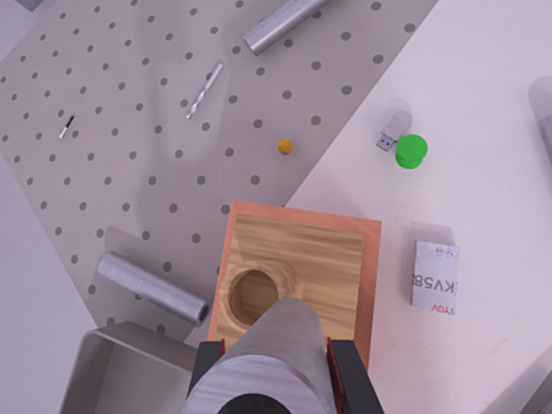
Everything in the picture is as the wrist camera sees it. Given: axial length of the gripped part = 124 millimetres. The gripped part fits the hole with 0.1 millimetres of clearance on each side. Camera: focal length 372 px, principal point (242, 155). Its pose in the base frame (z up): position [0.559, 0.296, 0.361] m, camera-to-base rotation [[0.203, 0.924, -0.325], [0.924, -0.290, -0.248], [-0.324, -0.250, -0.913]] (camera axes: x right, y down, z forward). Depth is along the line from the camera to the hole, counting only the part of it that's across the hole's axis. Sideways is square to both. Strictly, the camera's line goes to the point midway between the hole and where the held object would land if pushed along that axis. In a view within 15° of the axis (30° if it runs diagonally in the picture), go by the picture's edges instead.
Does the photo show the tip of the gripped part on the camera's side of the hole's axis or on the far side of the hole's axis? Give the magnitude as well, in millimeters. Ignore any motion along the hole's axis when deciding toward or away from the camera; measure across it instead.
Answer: 13.1 mm to the camera's side
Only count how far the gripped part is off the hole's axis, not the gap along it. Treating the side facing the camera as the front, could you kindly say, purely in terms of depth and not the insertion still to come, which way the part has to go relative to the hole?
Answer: Toward the back
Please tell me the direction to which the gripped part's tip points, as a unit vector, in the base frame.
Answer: [-0.01, -0.15, -0.99]
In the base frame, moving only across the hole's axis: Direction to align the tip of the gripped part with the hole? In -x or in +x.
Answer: -x
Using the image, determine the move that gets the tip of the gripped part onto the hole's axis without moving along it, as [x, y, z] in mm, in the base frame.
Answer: [-17.0, -18.1, 0.0]
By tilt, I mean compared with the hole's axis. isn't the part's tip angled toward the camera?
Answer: no
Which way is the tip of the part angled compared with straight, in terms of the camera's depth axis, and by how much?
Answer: Away from the camera, 8.4°
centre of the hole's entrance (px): (251, 297)
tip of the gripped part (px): (292, 328)
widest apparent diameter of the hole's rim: 58 px
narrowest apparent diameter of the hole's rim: 51 px
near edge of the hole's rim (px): (274, 284)
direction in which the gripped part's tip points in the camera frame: [0.17, 0.28, 0.94]
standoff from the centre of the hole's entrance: 3.7 mm
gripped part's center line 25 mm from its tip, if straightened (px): (280, 338)
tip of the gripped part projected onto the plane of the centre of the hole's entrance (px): (293, 327)
